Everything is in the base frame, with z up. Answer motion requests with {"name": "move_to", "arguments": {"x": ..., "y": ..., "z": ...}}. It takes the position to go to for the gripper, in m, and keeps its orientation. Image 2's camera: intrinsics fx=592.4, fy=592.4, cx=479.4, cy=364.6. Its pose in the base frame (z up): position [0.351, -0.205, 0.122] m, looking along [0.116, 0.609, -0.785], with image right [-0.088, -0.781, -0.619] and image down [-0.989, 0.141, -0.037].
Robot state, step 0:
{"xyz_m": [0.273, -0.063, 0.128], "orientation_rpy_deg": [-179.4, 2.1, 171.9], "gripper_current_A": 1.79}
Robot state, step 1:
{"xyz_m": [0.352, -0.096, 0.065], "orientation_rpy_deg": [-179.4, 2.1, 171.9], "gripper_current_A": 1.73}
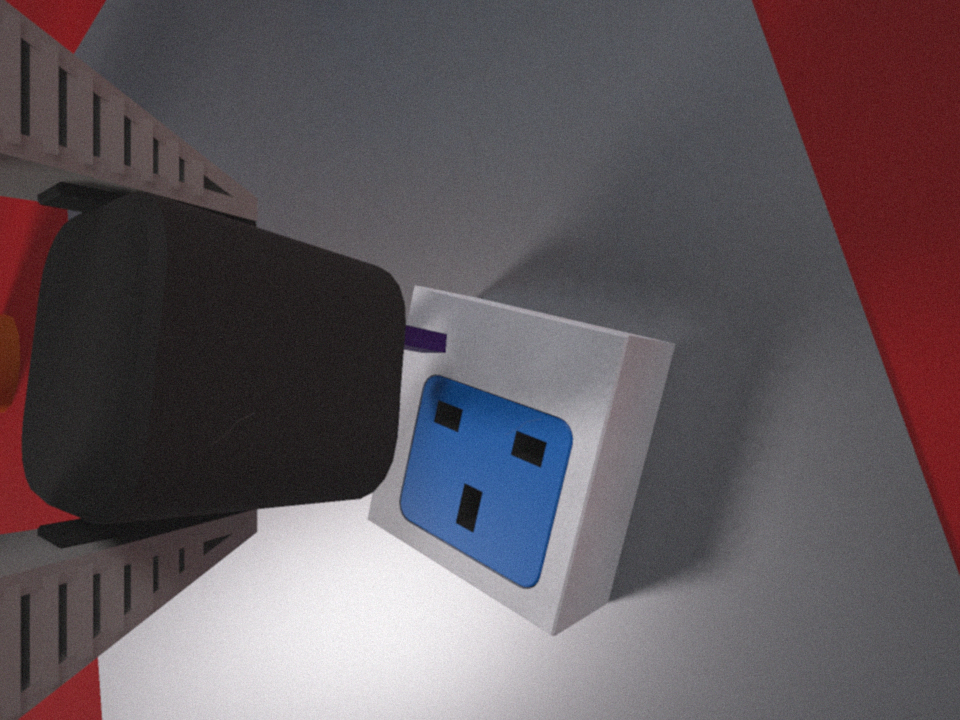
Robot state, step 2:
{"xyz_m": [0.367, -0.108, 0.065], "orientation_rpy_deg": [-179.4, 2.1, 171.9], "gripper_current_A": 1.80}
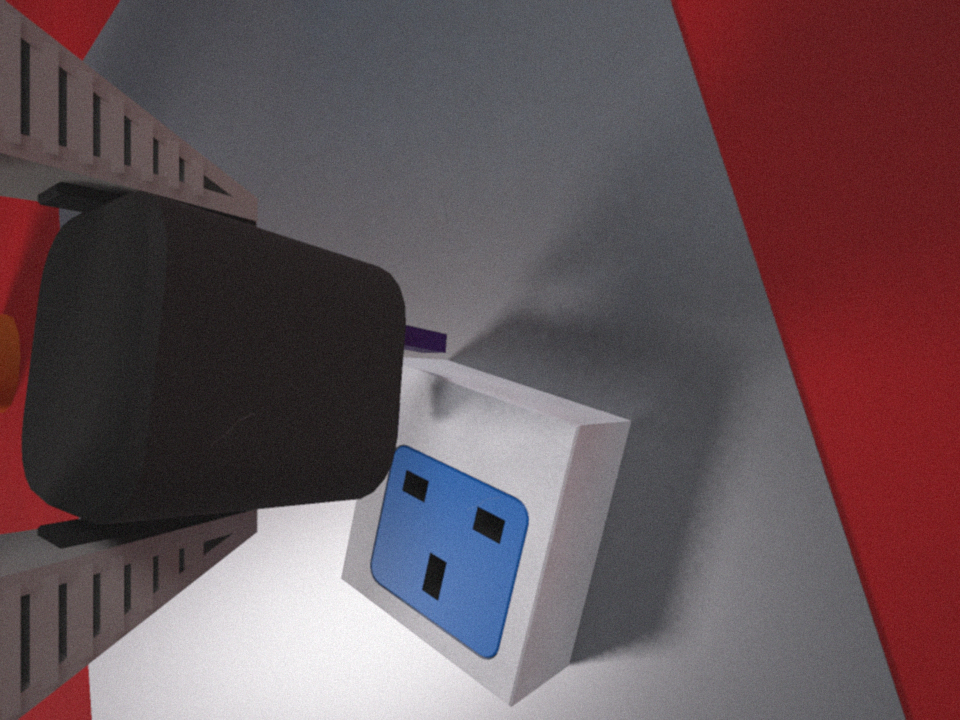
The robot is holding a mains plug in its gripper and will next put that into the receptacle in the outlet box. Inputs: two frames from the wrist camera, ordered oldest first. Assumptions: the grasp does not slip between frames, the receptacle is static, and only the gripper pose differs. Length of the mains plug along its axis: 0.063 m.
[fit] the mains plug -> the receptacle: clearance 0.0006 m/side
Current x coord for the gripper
0.367
